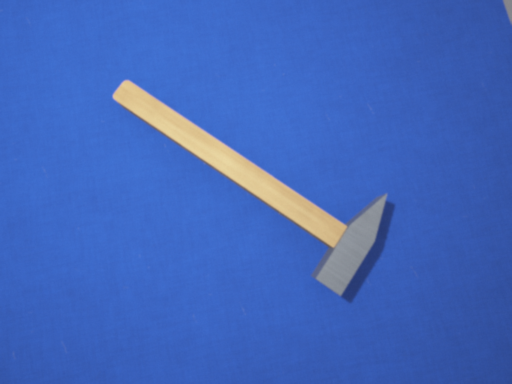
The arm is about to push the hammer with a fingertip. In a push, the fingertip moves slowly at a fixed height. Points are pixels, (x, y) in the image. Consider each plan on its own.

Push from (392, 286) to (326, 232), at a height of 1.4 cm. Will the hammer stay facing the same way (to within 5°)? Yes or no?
Yes

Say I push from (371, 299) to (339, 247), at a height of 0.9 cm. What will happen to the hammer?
It slides along with almost no turn.

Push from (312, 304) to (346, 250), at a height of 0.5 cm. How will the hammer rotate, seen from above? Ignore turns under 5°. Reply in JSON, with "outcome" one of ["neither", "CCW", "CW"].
{"outcome": "CCW"}

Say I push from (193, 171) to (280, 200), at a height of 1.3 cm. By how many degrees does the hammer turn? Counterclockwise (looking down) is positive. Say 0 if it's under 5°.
-10

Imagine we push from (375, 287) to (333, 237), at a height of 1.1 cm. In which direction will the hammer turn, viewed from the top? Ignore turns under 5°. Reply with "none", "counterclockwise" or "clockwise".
none

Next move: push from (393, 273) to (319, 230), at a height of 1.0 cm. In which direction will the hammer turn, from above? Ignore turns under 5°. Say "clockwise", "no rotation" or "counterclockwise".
no rotation
